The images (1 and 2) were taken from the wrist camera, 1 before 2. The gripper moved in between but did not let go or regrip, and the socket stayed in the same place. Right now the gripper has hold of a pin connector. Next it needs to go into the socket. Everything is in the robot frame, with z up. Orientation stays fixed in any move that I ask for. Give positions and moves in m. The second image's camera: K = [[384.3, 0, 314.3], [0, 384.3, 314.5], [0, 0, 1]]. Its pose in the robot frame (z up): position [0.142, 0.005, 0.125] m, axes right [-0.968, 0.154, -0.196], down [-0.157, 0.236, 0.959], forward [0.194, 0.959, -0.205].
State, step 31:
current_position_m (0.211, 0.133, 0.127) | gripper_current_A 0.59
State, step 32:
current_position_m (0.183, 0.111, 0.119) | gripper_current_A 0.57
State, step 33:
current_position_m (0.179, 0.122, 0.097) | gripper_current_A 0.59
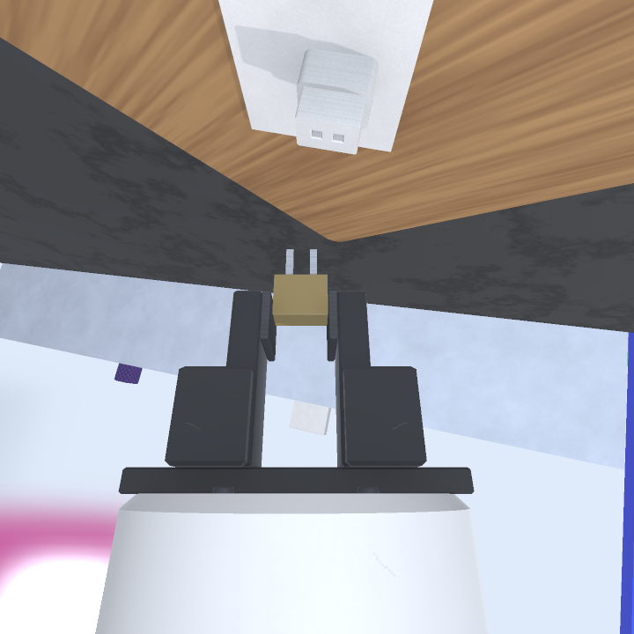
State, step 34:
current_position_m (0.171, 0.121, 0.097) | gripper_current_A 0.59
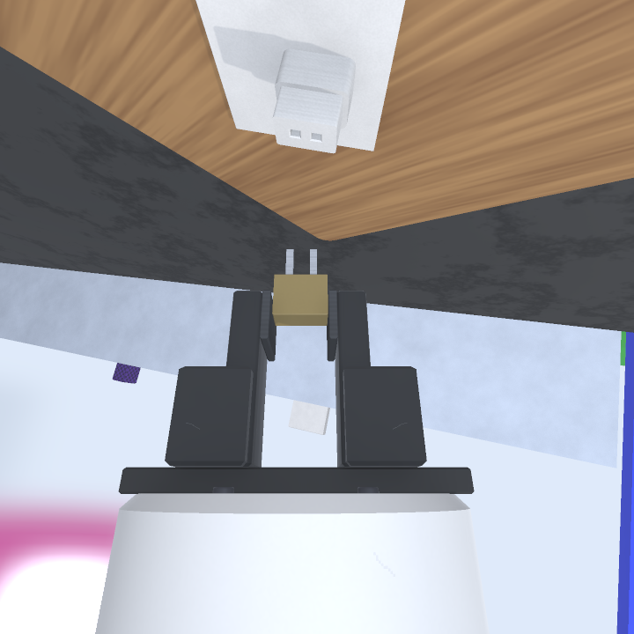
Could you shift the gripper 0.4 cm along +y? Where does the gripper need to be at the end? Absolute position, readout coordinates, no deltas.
(0.171, 0.125, 0.097)
